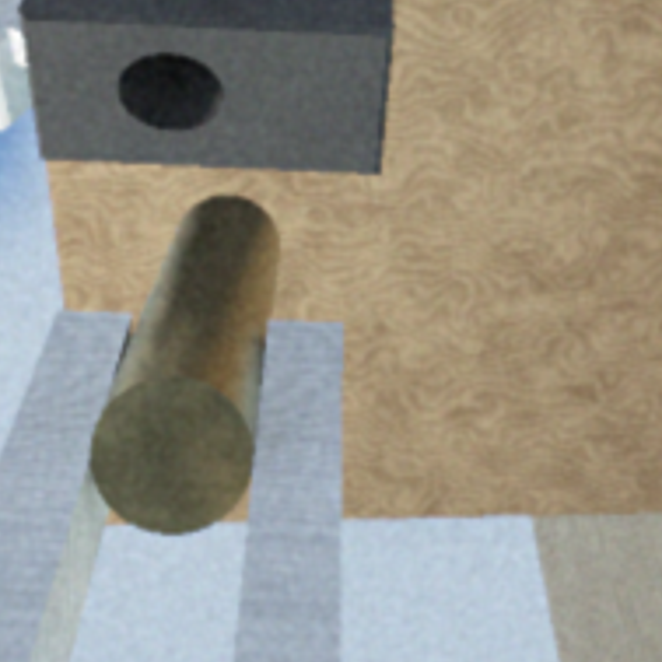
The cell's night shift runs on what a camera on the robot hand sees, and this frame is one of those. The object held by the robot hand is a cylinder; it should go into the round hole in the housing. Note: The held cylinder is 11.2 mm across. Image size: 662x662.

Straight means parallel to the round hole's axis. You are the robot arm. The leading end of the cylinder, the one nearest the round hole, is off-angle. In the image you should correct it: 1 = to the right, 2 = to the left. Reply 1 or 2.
2

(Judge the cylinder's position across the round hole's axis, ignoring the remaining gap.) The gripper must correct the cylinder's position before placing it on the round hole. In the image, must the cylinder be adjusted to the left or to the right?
To the left

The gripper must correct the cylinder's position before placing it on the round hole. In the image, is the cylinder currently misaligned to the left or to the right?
To the right

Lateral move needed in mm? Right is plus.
-8 mm

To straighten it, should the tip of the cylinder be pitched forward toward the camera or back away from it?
The tip should be pitched forward toward the camera.

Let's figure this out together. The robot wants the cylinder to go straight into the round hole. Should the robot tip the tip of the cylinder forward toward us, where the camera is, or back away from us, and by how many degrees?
Forward toward us, 32 degrees.

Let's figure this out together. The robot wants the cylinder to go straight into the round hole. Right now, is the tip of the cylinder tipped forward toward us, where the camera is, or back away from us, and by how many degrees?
Back away from us, 32 degrees.

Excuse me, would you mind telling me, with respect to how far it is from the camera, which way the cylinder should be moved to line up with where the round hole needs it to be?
Nearer the camera

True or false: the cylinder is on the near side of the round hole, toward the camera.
False
